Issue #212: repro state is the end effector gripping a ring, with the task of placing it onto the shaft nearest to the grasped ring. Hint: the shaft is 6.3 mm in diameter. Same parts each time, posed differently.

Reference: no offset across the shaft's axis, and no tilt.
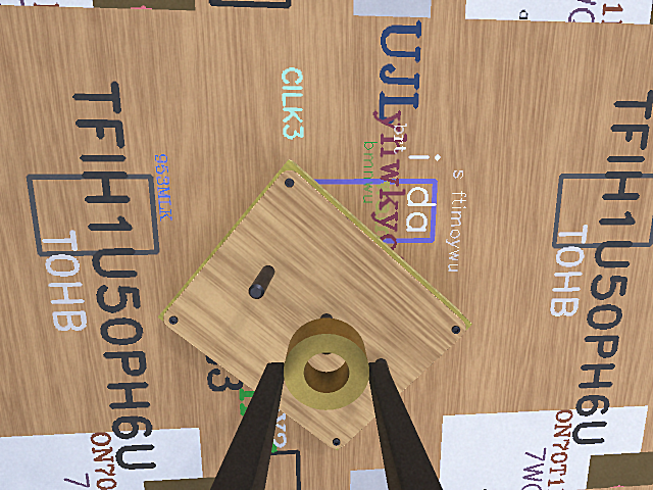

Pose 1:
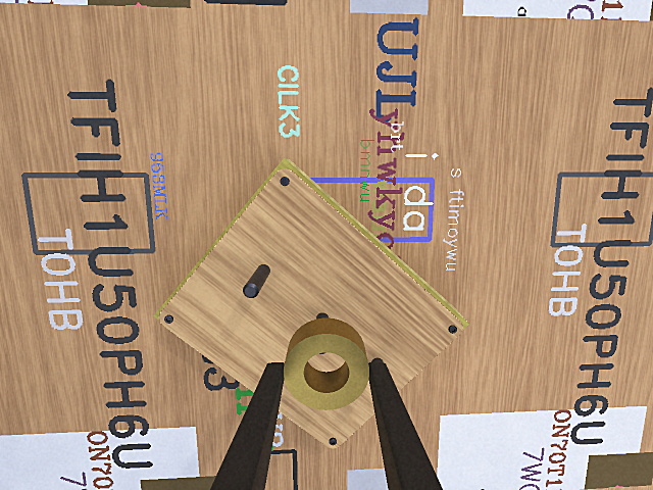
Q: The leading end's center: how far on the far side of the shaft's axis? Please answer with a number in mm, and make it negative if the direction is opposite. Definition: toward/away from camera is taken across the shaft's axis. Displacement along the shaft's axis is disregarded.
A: 1

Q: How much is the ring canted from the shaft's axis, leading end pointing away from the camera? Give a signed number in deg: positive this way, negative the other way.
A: 0
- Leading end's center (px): (326, 353)

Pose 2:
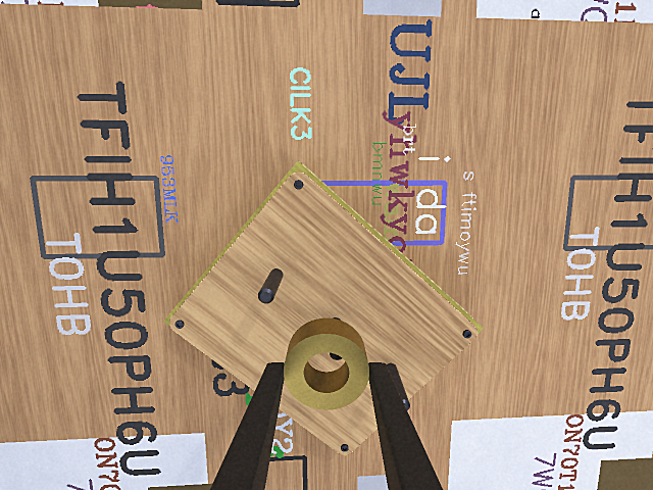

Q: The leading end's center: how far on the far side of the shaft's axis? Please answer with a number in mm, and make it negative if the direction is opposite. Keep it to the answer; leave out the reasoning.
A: -1

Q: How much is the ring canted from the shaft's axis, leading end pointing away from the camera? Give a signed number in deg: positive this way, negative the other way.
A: 0
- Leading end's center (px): (326, 353)

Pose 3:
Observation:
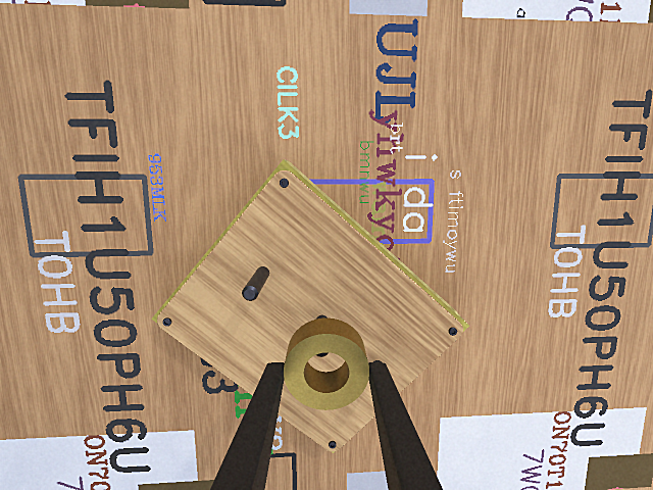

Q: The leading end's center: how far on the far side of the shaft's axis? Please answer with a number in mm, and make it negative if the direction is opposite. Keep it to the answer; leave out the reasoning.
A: 0

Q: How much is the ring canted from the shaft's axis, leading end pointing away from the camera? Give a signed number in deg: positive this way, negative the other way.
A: 0
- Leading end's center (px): (326, 353)
